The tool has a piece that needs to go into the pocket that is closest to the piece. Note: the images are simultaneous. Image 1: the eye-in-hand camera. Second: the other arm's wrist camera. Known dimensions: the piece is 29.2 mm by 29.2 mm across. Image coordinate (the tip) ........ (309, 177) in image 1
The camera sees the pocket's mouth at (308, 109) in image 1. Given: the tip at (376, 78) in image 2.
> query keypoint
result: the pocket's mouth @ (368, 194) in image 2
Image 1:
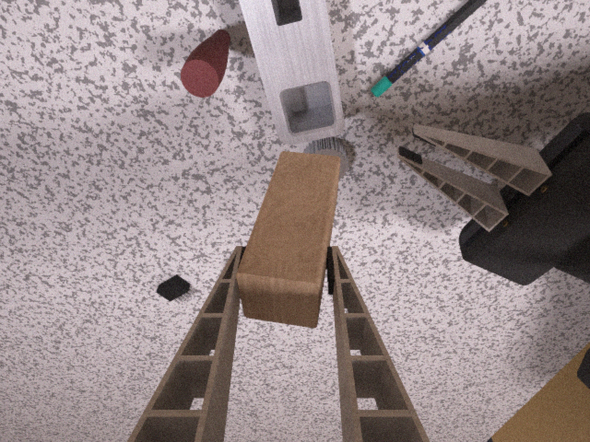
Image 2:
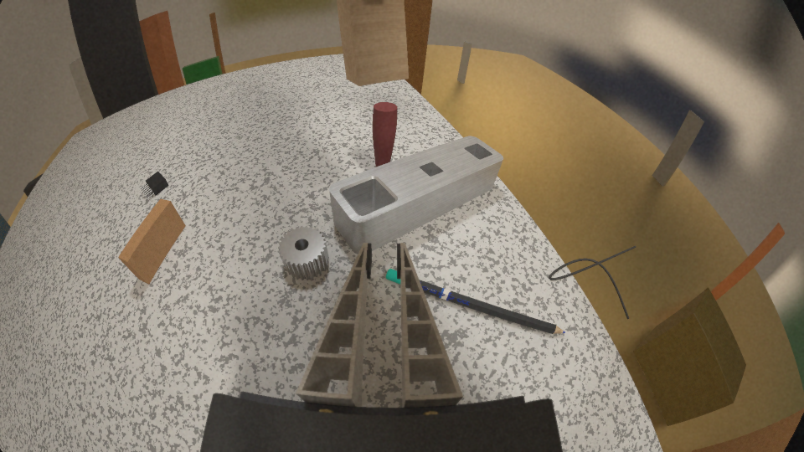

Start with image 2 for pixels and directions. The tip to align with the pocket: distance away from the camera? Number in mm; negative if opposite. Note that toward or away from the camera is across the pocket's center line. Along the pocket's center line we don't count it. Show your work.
Image 2: tip at (376, 78), pocket at (368, 194)
Image 1: tip at (309, 177), pocket at (308, 109)
Let g be the gap along the axis, d the offset away from image 2's camera, and s the offset to the right in image 2
s ≈ 3.6 mm
In image 2 it looks 68.3 mm out along the axis: 0.74 g + 0.68 d - 0.01 s = 68.3
In image 1 it looks -1.2 mm across the axis (right is positive): -0.92 d + 0.39 s = -1.2
Solving: g = 89.7 mm, d = 2.8 mm
Answer: -2.8
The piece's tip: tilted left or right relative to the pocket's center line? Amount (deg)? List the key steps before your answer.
Tip at (376, 78)
30 mm back along its center line: (371, 28)
If it were straight, that would be at (378, 29)
The difference has a component of 7.0 px left
At about 1.85 px/mm, that's 7.0 / 1.85 = 3.8 mm
Its tail end leans asin(3.8 / 30) = 7° that way, so its tip points right
Answer: 7° right
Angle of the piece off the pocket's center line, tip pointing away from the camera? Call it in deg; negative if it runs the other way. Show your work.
If it were straight, the piece would be seen about 71° from end-on
It's seen about 79° from end-on
Its tail end leans 79 - 71 = 8° farther from the camera, so its tip points closer to the camera
Answer: -8
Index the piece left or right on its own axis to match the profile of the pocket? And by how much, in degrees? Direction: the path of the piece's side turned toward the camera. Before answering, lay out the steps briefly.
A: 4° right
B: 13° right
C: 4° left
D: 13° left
Across its tip, its midline runs from (351, 82) to (399, 74)
Matched to the pocket, that would run from (353, 83) to (396, 74)
So it's rolled about 13° left
Answer: B
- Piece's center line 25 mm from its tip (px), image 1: (301, 210)
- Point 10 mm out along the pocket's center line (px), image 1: (309, 116)
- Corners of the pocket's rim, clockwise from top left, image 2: (340, 189), (374, 176), (397, 199), (360, 215)
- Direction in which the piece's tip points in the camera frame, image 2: [0.07, 0.75, 0.66]
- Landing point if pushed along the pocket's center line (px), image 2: (373, 191)
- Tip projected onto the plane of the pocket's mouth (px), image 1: (306, 103)
